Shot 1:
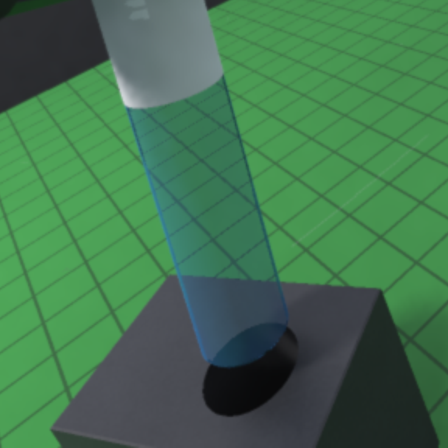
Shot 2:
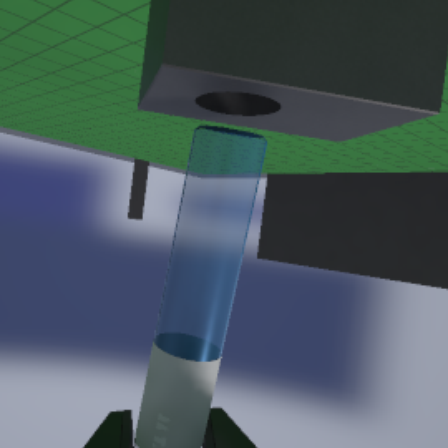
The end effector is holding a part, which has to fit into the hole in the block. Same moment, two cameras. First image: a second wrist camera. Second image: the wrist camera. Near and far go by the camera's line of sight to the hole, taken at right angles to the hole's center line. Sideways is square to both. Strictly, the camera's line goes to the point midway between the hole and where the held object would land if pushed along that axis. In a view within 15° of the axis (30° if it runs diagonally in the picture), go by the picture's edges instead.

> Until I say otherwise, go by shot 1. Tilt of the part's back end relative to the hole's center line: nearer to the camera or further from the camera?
Further
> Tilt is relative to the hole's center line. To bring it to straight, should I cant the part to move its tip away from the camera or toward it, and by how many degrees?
Tip away from the camera, 3°
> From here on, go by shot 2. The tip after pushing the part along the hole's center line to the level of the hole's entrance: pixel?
[234, 107]
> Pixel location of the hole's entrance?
[237, 104]
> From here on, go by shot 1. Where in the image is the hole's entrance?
[251, 366]
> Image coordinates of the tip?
[246, 334]
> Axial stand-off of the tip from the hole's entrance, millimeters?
5.5 mm
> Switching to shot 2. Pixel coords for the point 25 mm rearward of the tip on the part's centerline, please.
[209, 241]
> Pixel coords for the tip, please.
[231, 131]
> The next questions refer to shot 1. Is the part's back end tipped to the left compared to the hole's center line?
No
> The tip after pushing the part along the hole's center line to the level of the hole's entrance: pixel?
[256, 355]
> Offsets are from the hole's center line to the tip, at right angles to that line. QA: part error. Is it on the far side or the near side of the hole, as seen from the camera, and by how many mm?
Far side, 1.4 mm
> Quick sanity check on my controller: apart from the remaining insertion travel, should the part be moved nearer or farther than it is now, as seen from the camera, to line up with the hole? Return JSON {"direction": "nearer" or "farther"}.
{"direction": "nearer"}
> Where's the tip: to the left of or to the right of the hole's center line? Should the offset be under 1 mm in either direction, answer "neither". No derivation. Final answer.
Right
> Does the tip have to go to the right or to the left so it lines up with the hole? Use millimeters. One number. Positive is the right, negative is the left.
-1.7
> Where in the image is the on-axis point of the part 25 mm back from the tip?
[212, 217]
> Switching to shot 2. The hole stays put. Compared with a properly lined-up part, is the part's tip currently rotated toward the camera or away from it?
The tip is rotated 7° toward the camera.
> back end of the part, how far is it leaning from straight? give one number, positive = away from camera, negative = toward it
+7°
